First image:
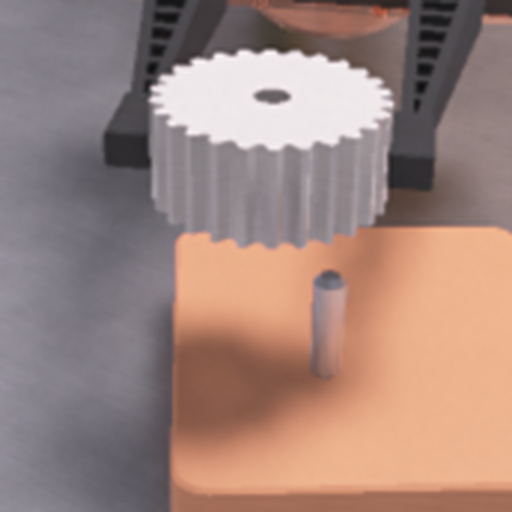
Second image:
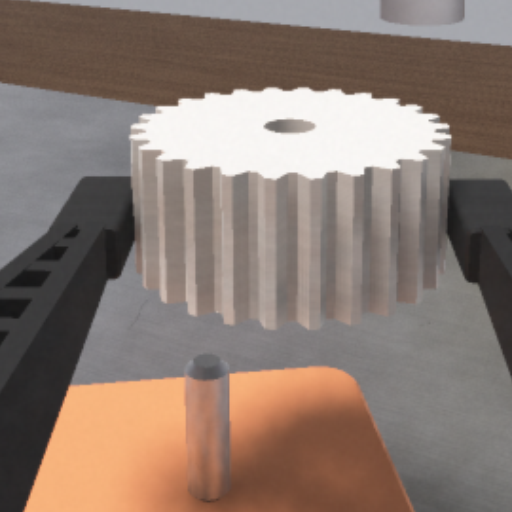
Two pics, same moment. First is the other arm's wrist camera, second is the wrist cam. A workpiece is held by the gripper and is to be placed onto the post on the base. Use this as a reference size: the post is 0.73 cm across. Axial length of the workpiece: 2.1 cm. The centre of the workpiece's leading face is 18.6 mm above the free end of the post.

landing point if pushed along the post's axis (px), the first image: (267, 269)
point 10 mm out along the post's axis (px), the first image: (332, 233)
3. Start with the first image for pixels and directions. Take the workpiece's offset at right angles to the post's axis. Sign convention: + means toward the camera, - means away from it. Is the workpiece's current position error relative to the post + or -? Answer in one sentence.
The error is -.
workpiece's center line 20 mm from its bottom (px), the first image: (272, 101)
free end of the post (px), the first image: (330, 275)
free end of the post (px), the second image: (206, 360)
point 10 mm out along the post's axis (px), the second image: (205, 304)
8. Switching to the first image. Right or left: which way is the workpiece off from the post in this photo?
It's off to the left.
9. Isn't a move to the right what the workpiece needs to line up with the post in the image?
Yes
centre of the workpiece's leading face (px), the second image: (289, 255)
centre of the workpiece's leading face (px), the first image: (269, 191)
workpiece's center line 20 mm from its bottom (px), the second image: (289, 134)
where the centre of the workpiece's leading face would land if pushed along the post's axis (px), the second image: (289, 362)
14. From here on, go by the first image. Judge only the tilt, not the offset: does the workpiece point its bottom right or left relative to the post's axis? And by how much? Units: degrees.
0 degrees
